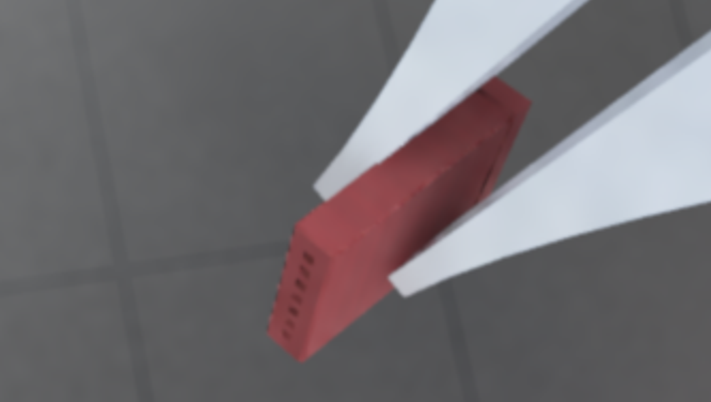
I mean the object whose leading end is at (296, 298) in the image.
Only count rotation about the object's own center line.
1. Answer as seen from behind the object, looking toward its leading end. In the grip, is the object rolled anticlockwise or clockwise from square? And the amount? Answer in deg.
Clockwise, 20°
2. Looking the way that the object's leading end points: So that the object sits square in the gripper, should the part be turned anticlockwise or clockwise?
Anticlockwise
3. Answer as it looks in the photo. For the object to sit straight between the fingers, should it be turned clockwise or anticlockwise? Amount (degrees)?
Clockwise, 20°
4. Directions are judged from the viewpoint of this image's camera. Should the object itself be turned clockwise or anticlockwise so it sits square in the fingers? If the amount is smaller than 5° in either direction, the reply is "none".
Clockwise
